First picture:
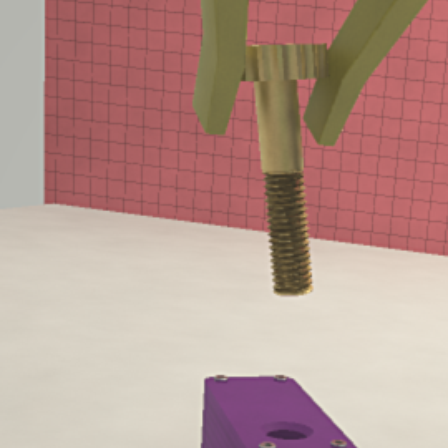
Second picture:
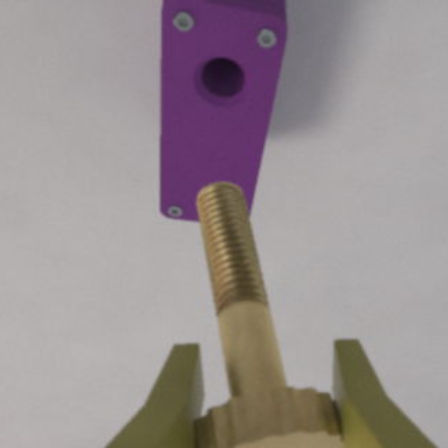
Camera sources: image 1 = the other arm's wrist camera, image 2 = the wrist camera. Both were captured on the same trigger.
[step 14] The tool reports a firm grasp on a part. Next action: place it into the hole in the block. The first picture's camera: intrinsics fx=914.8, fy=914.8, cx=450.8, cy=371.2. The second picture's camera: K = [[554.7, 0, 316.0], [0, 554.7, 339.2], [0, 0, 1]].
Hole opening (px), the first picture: [286, 430]
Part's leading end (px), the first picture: [293, 291]
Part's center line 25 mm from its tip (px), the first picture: [286, 205]
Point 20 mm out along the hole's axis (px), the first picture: [291, 366]
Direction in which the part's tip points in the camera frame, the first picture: [0.02, 0.94, 0.34]
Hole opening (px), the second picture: [223, 82]
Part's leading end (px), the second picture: [220, 198]
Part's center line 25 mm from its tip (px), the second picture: [236, 279]
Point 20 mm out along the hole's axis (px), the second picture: [221, 130]
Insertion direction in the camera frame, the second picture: [-0.06, -0.86, 0.50]
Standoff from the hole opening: 4.22 cm
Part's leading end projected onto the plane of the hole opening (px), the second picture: [224, 89]
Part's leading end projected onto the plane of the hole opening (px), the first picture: [283, 428]

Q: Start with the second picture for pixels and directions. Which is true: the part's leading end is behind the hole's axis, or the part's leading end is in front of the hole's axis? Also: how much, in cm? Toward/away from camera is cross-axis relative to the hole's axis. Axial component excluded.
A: 0.22 cm behind

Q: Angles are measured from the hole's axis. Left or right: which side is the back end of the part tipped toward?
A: Right

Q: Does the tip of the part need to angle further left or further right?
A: Further right

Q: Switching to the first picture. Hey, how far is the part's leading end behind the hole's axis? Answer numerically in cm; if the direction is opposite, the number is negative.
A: 0.19

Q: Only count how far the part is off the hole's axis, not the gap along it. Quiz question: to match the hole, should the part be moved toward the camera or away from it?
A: Toward it

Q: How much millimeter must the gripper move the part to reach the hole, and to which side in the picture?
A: 1.1 mm to the right

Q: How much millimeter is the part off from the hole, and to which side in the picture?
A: 1.1 mm to the left
